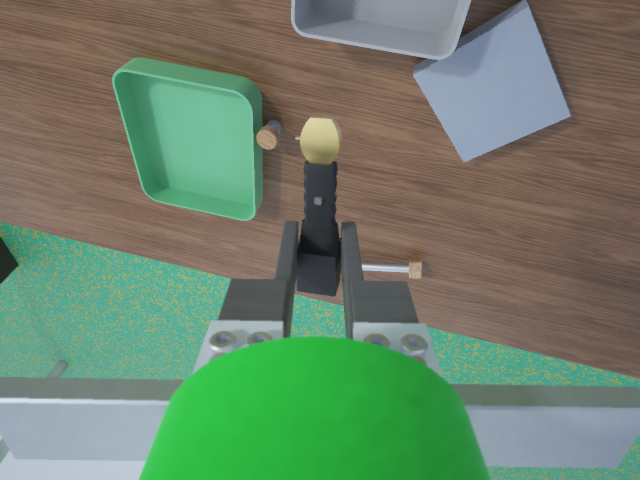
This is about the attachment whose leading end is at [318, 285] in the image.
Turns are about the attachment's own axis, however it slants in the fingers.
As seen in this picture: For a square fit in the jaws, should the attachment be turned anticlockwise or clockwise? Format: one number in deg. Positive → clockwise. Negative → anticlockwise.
-12
